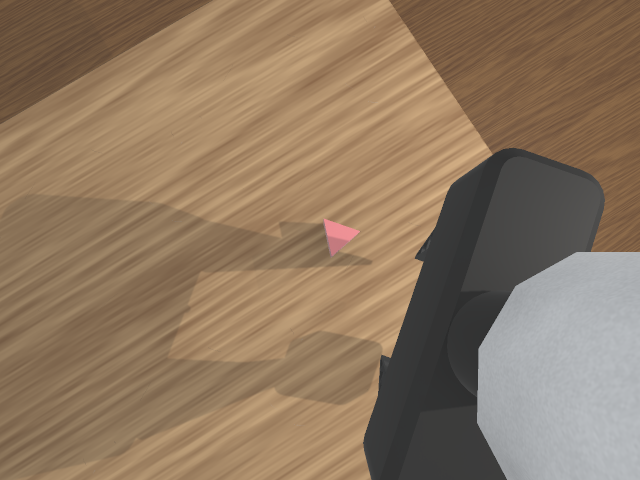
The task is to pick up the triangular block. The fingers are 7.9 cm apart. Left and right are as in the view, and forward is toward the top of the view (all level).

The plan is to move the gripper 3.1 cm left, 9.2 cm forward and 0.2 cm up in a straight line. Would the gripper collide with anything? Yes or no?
No
